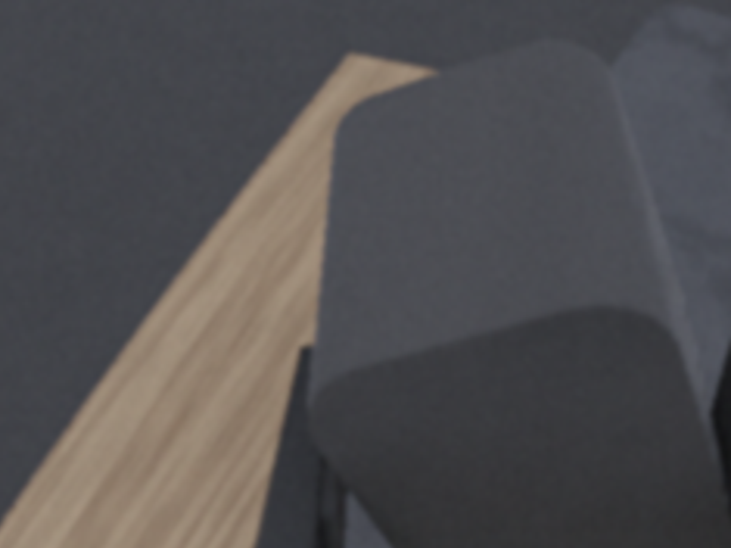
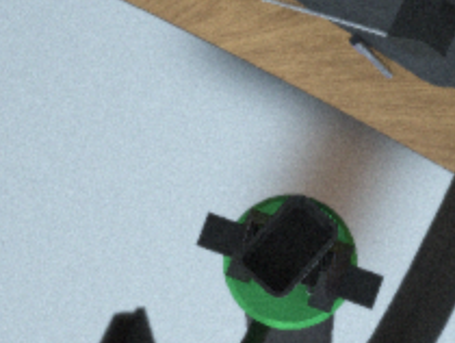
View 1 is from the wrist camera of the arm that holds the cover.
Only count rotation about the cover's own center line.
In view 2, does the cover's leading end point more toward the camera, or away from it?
toward

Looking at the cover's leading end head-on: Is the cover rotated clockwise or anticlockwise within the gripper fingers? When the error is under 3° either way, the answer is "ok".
clockwise

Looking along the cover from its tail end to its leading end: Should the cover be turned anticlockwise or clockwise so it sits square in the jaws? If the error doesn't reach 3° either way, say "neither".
clockwise

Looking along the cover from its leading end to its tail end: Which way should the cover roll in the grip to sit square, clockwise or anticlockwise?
anticlockwise
